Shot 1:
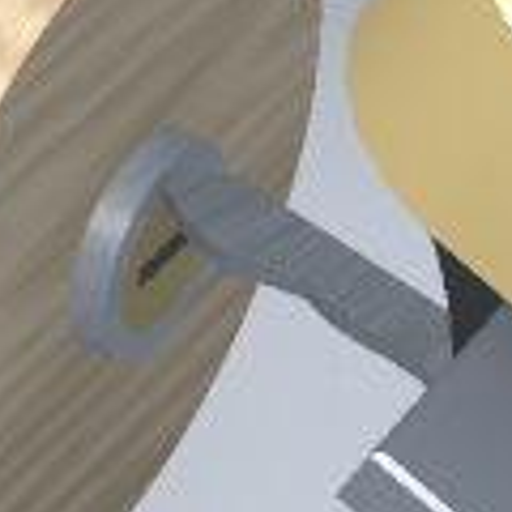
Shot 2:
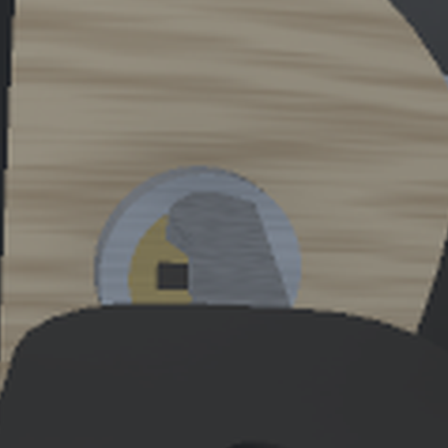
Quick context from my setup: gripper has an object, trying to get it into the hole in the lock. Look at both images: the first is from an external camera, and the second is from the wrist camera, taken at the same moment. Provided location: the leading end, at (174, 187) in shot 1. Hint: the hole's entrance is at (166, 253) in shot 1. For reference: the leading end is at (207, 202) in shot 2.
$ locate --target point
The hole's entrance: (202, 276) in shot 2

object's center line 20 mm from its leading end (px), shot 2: (221, 272)
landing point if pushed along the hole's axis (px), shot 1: (170, 185)
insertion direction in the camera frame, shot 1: [-0.85, -0.38, 0.38]

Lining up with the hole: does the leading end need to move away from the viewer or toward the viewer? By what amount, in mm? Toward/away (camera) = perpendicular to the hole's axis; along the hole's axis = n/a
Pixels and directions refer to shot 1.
4.9 mm away

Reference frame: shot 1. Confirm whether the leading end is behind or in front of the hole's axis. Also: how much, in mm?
4.9 mm in front
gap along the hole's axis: 0.4 mm
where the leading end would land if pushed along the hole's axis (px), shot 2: (206, 201)
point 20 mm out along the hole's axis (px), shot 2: (262, 355)
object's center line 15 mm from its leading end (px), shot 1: (314, 278)

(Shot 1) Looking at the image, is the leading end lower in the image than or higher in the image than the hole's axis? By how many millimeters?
5.1 mm higher

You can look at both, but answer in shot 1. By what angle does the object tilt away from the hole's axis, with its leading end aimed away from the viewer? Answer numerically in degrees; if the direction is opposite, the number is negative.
7

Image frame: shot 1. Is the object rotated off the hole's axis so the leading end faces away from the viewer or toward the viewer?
away
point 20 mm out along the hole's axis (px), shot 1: (379, 345)
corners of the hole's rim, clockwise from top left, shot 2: (157, 262), (248, 263), (246, 290), (155, 289)

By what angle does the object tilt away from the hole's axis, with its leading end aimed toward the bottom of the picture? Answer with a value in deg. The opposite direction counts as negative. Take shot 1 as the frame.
-9
